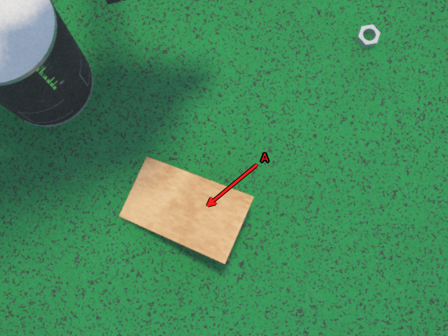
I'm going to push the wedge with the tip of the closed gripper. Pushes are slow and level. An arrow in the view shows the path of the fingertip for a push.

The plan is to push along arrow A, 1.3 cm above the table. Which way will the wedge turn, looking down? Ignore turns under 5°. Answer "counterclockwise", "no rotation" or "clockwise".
no rotation
